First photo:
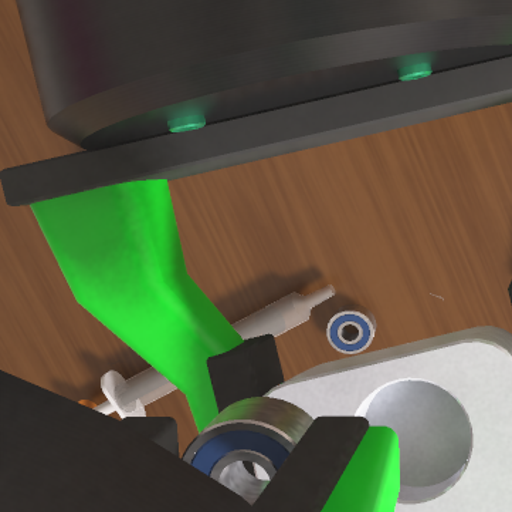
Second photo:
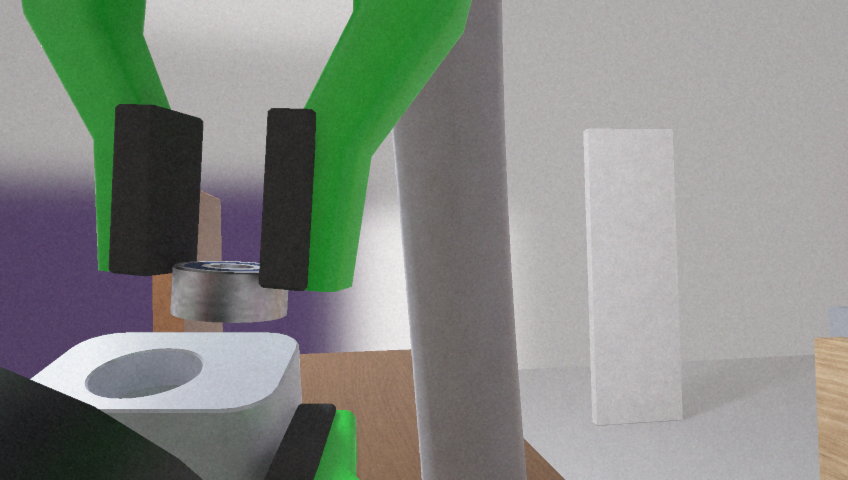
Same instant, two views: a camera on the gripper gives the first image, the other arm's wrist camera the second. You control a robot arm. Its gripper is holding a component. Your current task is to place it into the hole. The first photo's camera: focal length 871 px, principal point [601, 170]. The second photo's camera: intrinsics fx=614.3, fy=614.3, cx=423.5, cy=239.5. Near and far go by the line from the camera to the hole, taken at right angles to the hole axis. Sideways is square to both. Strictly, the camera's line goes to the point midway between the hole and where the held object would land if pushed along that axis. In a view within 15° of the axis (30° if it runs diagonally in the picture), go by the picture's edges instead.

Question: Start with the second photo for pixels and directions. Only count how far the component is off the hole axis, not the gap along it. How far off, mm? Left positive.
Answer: -13.8 mm

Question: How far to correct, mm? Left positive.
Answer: 13.8 mm

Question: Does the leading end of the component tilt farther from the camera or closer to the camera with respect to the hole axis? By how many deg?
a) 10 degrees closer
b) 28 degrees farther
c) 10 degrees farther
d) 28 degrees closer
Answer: a

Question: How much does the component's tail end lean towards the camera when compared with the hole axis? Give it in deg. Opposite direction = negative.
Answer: -10

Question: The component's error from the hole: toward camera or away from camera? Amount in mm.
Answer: Toward camera, 11.0 mm.

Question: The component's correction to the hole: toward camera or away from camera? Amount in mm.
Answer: Away from camera, 11.0 mm.

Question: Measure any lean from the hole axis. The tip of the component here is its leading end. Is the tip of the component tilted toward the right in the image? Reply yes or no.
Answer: no
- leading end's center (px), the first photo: [265, 457]
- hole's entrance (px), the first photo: [411, 440]
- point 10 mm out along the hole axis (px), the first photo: [397, 457]
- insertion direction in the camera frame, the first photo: [-0.02, 0.06, 1.00]
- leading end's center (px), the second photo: [230, 312]
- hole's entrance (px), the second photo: [146, 371]
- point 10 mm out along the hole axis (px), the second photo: [140, 317]
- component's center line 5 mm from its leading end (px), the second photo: [231, 281]
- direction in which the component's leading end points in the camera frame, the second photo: [-0.06, 1.00, 0.04]
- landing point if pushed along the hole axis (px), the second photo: [236, 384]
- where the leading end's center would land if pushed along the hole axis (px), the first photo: [295, 435]

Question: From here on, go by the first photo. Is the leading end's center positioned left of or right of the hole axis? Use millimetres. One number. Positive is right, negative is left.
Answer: -17.7

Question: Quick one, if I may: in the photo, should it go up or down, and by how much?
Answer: Down, 0.9 mm
